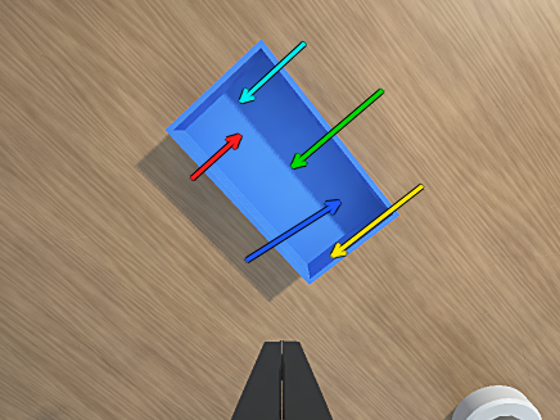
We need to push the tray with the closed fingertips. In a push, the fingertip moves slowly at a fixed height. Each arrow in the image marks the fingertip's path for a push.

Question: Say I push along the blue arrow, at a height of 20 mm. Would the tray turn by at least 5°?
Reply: Yes.
